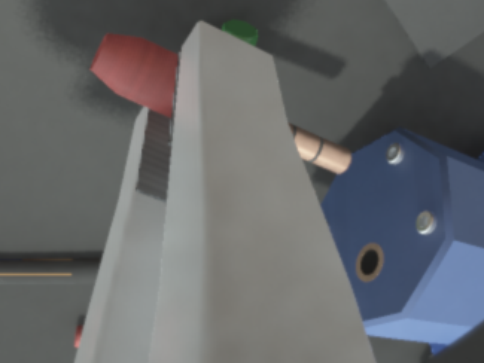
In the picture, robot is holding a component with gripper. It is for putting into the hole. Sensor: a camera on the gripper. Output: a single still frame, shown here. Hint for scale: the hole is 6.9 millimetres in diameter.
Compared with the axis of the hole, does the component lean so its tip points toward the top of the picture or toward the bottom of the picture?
down
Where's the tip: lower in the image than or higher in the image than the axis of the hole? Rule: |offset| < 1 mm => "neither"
higher
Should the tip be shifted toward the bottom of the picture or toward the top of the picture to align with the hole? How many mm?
down, 21.8 mm
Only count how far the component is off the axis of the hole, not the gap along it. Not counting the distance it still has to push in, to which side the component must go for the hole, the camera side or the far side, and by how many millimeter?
To the camera side, 1.5 mm.
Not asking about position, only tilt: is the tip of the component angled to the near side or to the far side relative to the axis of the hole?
near side
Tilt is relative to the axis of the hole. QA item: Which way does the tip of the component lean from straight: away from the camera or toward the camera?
The tip leans 5° toward the camera.
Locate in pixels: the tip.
(345, 162)
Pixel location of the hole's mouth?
(369, 262)
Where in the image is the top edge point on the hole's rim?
(373, 249)
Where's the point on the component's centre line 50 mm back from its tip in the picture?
(156, 78)
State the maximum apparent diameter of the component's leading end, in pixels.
18 px
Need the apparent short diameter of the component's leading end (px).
9 px
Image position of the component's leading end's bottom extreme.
(342, 170)
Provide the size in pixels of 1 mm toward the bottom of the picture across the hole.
4.0
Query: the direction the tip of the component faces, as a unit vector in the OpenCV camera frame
[0.86, 0.43, 0.27]
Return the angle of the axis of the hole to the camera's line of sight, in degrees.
49°
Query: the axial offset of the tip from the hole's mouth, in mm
15.8 mm
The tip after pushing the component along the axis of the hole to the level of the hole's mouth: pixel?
(392, 179)
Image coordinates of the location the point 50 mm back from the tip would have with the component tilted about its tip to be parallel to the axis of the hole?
(156, 89)
